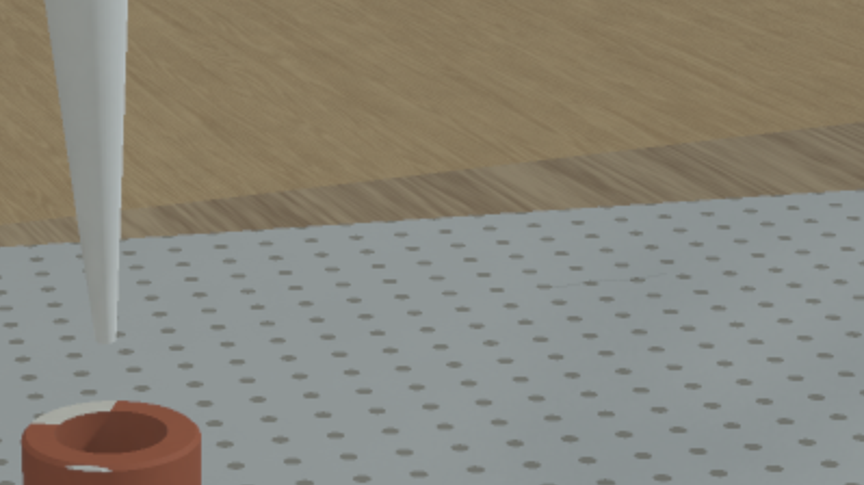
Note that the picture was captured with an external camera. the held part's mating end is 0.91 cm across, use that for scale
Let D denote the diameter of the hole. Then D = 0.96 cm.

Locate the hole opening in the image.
(111, 431)

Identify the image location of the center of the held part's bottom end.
(105, 338)

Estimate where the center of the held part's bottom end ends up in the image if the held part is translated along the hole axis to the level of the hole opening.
(107, 396)

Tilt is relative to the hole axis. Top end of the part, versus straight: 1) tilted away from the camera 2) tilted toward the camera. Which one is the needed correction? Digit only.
1

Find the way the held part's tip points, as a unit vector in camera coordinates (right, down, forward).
[0.03, 0.86, 0.51]

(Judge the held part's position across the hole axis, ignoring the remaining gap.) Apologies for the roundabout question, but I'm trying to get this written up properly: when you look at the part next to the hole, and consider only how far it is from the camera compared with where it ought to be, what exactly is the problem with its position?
It's too far from the camera

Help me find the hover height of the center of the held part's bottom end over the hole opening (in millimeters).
5.3 mm

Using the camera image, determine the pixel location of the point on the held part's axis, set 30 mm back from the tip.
(87, 13)
